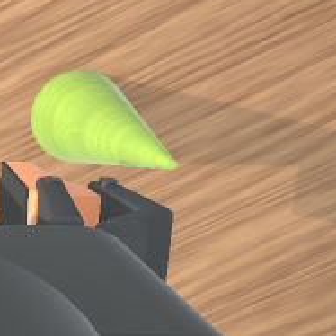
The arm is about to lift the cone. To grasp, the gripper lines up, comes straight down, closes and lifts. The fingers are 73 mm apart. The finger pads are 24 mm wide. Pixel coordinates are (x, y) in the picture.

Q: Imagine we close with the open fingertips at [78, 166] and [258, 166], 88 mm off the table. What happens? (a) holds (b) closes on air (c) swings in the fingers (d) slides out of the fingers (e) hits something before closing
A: a
